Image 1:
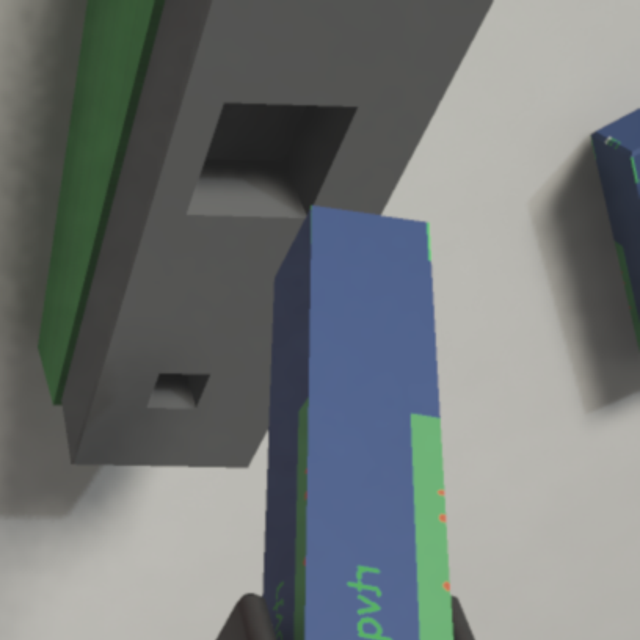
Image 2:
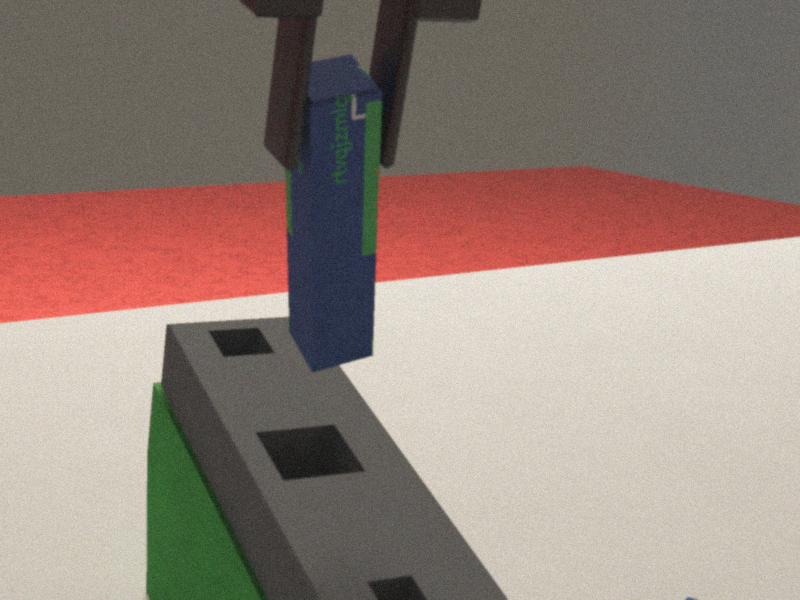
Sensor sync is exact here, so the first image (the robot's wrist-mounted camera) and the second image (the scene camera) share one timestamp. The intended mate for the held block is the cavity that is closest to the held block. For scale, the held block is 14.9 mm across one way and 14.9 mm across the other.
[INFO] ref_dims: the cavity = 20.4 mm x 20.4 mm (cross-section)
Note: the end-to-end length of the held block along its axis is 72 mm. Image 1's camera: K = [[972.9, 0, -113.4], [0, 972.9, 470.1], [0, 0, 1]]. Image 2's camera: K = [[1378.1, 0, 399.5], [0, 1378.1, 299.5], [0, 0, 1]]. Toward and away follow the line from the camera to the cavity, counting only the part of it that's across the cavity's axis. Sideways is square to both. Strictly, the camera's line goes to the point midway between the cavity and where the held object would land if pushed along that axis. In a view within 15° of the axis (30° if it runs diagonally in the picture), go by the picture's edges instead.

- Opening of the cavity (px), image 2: (309, 451)
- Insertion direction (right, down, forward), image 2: [-0.15, 0.89, 0.44]

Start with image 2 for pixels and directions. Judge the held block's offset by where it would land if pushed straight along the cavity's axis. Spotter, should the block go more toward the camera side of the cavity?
Yes
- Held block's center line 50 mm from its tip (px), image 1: (349, 579)
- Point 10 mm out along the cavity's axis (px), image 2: (315, 415)
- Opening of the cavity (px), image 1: (268, 163)
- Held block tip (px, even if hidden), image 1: (347, 247)
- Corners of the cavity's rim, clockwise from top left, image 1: (223, 102), (358, 106), (307, 218), (186, 214)

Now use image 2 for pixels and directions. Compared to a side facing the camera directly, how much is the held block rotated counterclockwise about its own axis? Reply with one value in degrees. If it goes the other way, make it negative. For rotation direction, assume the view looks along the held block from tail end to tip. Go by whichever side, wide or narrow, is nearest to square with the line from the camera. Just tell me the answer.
22
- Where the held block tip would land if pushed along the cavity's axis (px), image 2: (316, 440)

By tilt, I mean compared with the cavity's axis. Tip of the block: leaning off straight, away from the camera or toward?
Away

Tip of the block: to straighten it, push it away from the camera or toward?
Toward
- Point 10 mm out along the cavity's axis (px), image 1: (284, 202)
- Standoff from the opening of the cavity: 25.8 mm
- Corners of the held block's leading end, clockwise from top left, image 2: (293, 335), (346, 320), (368, 357), (314, 372)
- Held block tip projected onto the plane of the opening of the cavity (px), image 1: (298, 139)
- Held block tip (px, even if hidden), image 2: (330, 346)

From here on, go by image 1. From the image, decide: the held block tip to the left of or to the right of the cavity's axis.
Right

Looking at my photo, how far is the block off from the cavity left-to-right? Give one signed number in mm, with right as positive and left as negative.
+5.2 mm
